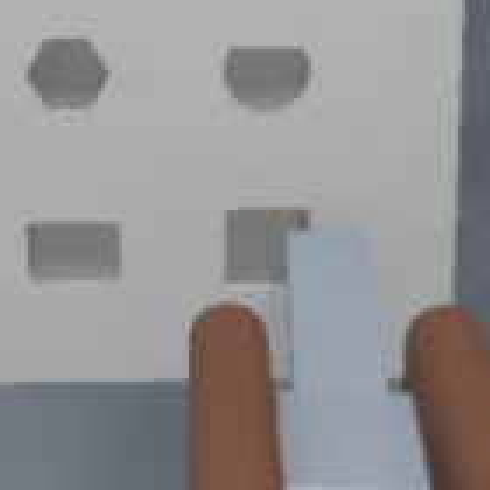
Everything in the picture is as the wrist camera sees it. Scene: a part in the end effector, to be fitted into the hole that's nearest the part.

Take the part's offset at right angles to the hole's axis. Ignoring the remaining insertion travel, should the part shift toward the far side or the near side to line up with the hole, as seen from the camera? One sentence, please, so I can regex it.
It should shift toward the near side.
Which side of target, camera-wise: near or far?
Far.
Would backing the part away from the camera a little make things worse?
Yes
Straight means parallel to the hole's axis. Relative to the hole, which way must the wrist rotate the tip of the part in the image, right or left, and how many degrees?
Left, 3.3 degrees
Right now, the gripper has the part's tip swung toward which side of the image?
Right
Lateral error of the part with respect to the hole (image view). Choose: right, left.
Right
